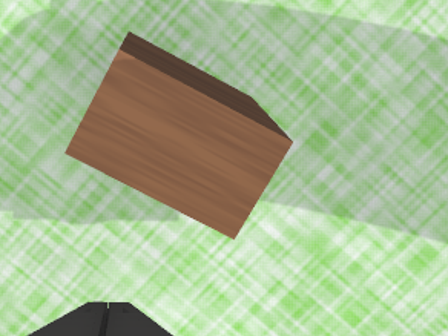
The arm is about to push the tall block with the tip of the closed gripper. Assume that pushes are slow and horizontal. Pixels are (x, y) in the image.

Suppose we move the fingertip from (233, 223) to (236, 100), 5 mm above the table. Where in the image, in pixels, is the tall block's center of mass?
(173, 120)

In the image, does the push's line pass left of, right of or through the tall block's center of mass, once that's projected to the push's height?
Right of it

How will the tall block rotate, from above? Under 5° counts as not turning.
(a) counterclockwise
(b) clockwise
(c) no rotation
a
